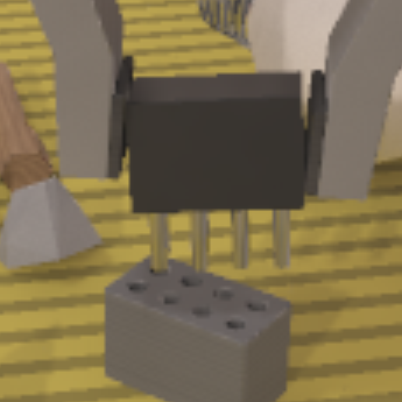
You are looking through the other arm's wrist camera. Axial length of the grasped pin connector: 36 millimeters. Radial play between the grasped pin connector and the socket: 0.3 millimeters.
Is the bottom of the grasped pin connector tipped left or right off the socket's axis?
right
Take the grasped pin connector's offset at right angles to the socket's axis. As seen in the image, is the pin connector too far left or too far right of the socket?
Too far right
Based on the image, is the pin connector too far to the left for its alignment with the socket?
No
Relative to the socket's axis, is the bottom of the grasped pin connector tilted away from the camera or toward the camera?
toward
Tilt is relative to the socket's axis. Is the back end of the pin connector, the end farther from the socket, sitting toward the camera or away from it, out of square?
Away from it
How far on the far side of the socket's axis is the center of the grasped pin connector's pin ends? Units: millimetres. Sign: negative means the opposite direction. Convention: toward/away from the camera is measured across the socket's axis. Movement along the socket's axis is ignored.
-3
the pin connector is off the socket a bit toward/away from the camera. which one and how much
toward, 3 mm
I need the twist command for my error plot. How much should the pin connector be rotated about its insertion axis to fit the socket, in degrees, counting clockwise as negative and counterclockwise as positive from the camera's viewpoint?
-30°
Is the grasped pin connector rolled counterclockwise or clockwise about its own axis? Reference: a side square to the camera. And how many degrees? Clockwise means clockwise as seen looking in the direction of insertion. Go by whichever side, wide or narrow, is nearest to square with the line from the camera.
3° clockwise
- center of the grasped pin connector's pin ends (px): (221, 258)
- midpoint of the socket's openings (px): (197, 295)
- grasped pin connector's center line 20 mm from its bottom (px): (217, 163)
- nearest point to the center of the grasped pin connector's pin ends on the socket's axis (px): (198, 251)
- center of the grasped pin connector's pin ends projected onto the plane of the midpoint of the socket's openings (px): (219, 303)
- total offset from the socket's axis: 5 mm
